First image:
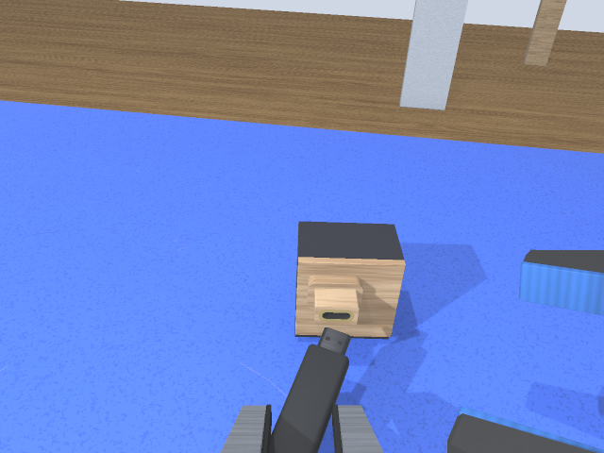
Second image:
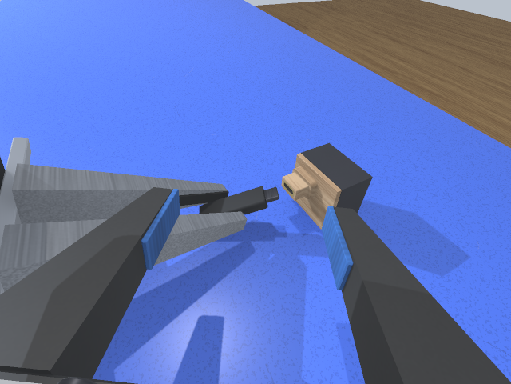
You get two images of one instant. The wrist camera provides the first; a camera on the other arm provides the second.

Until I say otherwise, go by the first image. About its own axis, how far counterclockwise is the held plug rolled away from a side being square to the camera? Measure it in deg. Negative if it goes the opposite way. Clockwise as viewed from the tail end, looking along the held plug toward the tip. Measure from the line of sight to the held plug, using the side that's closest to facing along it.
9

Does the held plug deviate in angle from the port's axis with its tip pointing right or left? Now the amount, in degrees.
Right, 24 deg

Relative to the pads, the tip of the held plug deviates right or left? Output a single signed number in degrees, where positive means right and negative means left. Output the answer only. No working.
22

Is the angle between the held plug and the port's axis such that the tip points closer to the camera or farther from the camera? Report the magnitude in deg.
Closer, 17 deg

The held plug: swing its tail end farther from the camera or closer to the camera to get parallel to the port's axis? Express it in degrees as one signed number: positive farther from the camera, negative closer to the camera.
-17

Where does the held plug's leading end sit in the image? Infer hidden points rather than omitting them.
[337, 332]

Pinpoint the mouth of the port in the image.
[336, 315]

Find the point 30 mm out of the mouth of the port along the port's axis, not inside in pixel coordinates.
[343, 402]

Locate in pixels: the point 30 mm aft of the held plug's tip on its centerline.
[297, 434]

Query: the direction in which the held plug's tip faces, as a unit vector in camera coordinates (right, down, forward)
[0.38, -0.75, 0.54]

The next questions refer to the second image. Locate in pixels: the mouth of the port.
[288, 188]

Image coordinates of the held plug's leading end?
[277, 192]

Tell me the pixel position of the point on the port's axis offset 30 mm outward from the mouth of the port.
[237, 208]

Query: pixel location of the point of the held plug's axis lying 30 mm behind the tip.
[224, 209]

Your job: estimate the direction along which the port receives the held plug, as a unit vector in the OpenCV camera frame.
[0.88, -0.33, 0.34]

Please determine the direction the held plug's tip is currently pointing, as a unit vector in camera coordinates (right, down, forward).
[0.94, -0.29, -0.16]

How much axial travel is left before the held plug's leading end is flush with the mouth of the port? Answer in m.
0.0066 m

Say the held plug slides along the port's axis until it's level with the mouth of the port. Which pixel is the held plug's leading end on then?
[288, 188]

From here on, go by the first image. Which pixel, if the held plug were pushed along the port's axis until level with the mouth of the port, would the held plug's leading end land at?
[336, 315]
